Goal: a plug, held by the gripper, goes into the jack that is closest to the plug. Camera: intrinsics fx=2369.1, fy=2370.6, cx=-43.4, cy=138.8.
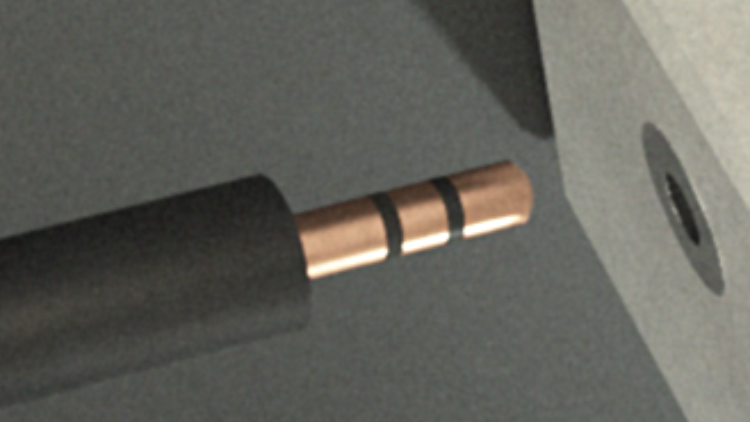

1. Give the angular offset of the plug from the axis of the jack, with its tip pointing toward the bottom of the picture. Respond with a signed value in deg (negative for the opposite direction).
6

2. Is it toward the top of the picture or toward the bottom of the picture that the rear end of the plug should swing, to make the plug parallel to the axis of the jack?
Down

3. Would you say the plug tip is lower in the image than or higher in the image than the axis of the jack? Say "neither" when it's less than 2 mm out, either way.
Higher

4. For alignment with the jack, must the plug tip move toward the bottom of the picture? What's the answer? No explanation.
Yes

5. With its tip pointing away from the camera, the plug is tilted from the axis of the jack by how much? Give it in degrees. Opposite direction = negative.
16

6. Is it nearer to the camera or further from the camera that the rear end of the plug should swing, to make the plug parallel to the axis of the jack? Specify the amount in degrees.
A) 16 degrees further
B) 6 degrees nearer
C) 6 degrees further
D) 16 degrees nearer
A

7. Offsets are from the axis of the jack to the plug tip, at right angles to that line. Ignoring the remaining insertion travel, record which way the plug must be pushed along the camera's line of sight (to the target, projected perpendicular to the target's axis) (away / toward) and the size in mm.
Toward, 2 mm

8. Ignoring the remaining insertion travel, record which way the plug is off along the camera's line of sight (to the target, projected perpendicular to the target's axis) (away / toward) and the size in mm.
Away, 2 mm
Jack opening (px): (683, 208)
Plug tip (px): (522, 189)
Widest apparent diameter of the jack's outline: 80 px
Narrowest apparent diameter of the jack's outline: 16 px
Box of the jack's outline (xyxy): [665, 171, 700, 245]
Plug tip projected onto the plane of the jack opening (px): (644, 141)
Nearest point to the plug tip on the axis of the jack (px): (557, 257)
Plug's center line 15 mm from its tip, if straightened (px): (258, 293)
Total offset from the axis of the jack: 5 mm
